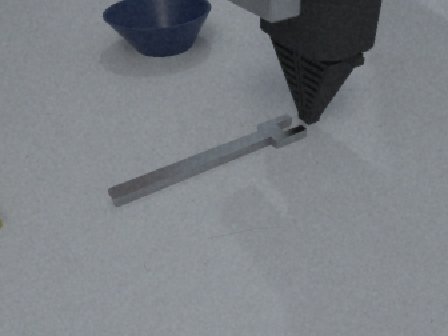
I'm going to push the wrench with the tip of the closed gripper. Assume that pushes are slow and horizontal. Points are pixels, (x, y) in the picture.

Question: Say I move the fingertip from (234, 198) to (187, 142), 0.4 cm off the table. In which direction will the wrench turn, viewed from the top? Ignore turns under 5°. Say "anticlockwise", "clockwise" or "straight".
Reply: clockwise
